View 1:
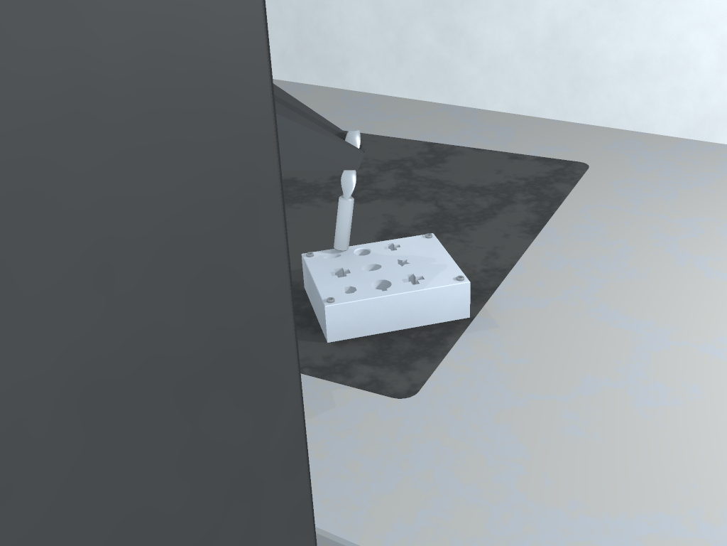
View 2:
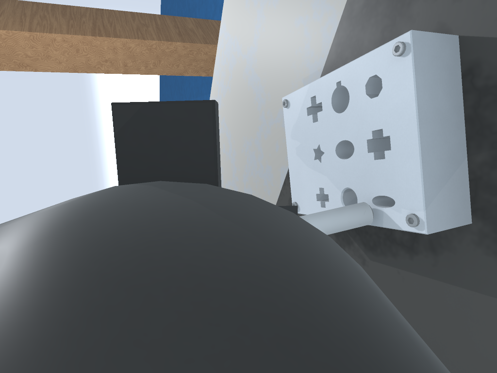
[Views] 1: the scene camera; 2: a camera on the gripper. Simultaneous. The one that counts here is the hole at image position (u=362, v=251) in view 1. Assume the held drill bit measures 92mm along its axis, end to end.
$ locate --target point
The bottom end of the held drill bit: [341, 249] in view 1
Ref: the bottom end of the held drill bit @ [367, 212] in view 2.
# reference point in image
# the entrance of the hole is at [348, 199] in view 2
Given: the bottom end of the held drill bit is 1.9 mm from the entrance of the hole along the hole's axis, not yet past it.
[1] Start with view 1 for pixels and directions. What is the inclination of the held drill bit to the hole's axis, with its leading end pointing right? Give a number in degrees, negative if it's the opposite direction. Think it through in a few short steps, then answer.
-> Leading end at [341, 249]
50 mm back along its center line: [347, 185]
If it were straight, that would be at [337, 188]
The difference has a component of 10.9 px right
At about 1.36 px/mm, that's 10.9 / 1.36 = 8.0 mm
Its back end leans asin(8.0 / 50) = 9° that way, so its leading end points left
Answer: -9

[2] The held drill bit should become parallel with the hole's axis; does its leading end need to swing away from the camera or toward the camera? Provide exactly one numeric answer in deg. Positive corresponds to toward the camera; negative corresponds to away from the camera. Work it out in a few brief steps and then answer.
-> If it were straight, the held drill bit would be seen about 63° from end-on
It's seen about 70° from end-on
Its back end leans 70 - 63 = 7° away from the camera, so its leading end points toward the camera
Answer: -7

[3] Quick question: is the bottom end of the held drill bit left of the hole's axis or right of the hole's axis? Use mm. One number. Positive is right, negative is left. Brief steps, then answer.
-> Leading end at [341, 249], hole at [362, 251]
Gap along the axis ≈ 1.9 mm
Pushed straight in, it lands at [341, 251]
Its miss has a component of 21.2 px left
Scale that way ≈ 1.32 px/mm
Offset = 21.2 / 1.32 = 16.1 mm
Answer: -16.1
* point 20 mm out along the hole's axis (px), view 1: [361, 227]
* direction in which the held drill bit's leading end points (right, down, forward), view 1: [-0.11, 0.93, 0.36]
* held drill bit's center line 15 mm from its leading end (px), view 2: [340, 219]
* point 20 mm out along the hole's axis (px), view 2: [318, 204]
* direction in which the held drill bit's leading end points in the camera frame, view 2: [0.96, -0.19, 0.21]
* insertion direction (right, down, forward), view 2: [0.92, -0.11, 0.39]
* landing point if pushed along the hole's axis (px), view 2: [370, 212]

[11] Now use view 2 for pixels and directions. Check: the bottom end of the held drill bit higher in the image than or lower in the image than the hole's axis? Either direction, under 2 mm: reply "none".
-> lower
